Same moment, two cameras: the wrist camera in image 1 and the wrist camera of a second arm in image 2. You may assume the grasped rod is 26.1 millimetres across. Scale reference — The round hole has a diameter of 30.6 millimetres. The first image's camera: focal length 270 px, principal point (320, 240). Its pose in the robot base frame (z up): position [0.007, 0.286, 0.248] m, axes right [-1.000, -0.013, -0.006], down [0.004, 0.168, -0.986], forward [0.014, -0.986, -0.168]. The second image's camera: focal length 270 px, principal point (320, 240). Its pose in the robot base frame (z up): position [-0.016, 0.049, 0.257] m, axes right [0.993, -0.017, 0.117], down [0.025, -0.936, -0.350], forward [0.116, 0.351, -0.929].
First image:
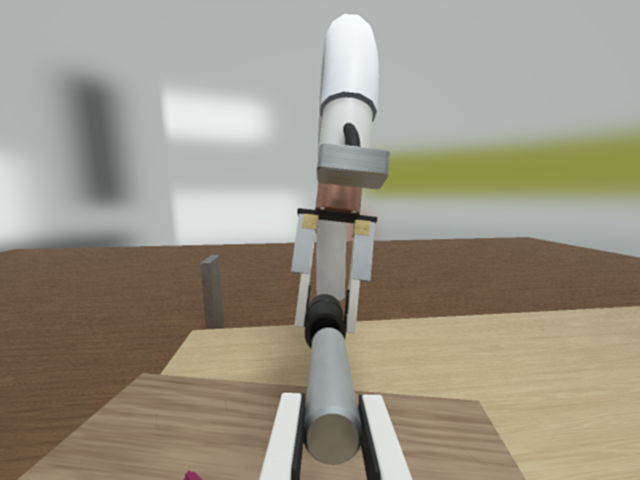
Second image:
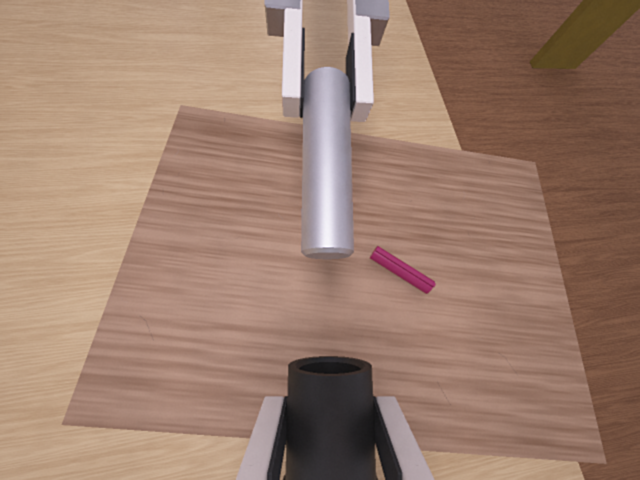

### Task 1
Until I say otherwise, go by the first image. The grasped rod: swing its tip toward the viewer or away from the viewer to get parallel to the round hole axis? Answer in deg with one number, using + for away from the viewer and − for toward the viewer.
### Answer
0
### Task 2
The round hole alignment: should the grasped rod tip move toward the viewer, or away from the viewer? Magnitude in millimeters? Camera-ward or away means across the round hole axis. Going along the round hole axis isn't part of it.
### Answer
away, 11.8 mm
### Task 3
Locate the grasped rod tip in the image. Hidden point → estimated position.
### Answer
(328, 343)
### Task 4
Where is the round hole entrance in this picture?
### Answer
(325, 333)
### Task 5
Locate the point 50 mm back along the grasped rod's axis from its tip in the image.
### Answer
(330, 376)
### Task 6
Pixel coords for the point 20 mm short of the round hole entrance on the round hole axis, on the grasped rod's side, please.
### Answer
(325, 341)
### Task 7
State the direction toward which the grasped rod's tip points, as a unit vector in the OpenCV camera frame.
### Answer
[0.01, -0.02, 1.00]
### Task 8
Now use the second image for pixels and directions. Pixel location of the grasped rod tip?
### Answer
(327, 256)
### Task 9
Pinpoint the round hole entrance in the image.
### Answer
(329, 364)
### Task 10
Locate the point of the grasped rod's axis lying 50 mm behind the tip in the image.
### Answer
(326, 163)
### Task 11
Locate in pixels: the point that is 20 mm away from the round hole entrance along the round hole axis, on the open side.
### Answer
(329, 322)
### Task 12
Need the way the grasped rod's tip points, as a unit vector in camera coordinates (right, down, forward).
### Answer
[0.00, 0.98, -0.21]
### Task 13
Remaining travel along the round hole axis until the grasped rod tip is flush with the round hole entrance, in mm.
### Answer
52.3 mm
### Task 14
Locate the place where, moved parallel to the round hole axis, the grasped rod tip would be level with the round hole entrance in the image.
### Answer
(328, 370)
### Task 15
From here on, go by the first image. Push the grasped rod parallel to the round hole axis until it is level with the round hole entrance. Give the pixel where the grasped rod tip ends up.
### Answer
(327, 321)
